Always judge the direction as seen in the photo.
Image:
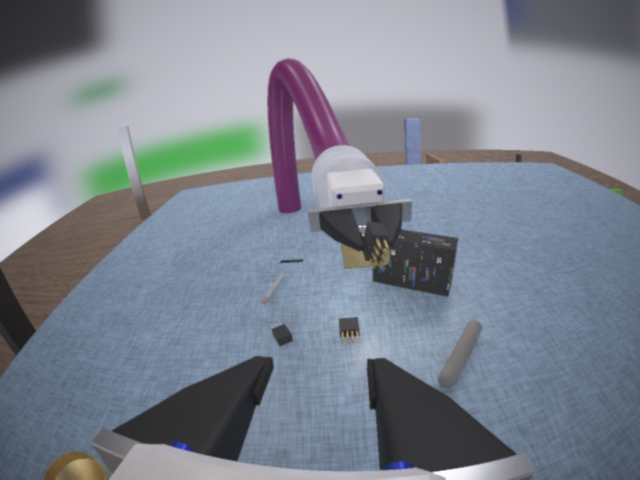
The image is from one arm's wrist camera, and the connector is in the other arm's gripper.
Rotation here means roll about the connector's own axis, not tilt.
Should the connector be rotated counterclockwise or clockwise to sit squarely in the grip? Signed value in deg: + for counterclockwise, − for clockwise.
15
